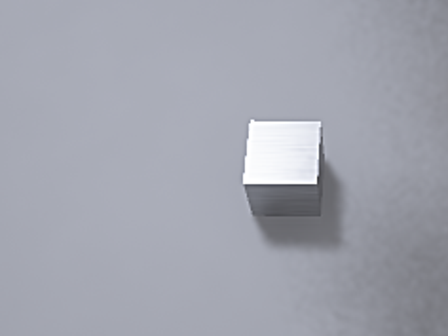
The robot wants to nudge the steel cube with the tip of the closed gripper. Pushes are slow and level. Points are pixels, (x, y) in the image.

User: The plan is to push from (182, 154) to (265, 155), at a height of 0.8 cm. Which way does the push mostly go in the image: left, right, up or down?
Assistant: right

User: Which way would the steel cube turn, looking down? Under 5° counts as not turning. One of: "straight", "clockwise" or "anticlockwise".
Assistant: clockwise
